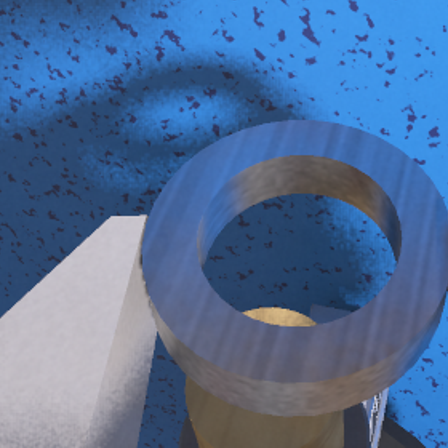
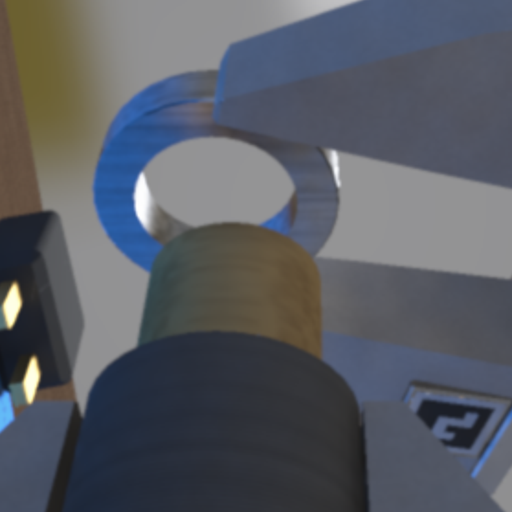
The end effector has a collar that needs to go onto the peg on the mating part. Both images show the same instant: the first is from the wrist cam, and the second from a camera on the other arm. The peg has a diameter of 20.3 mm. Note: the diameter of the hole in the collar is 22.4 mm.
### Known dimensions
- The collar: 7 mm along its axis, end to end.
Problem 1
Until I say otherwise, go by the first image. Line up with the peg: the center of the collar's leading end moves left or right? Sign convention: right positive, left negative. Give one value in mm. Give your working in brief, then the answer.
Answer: Leading end at (300, 270), peg at (264, 378)
Gap along the axis ≈ 20.2 mm
Pushed straight on, it lands at (308, 356)
Its miss has a component of 47.0 px right
Scale that way ≈ 7.72 px/mm
Offset = 47.0 / 7.72 = 6.1 mm
=> -6.1
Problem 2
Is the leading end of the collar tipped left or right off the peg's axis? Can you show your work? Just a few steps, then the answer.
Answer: Leading end at (300, 270)
10 mm back along its center line: (300, 218)
If it were straight, that would be at (295, 218)
The difference has a component of 4.3 px right
At about 9.33 px/mm, that's 4.3 / 9.33 = 0.5 mm
Its rear end leans asin(0.5 / 10) = 3° that way, so its leading end points left
=> left
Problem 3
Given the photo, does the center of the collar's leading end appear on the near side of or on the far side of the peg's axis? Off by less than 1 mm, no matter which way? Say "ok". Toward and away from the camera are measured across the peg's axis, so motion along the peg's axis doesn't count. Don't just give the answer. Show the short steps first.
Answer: The first image: leading end at (300, 270), peg at (264, 378)
The second image: leading end at (216, 204), peg at (235, 285)
Let g be the gap along the axis, d the offset away from the first image's camera, and s the offset to the right in the first image
s ≈ 6.1 mm
In the first image it looks 10.4 mm out along the axis: 0.45 g + 0.89 d - 0.05 s = 10.4
In the second image it looks 10.9 mm out along the axis: 0.72 g + 0.2 d - 0.66 s = 10.9
Solving: g = 20.2 mm, d = 1.8 mm
=> far side
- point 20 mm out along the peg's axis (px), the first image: (249, 294)
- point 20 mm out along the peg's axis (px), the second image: (244, 177)
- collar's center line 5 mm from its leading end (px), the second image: (219, 182)
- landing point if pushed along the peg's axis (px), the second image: (204, 313)
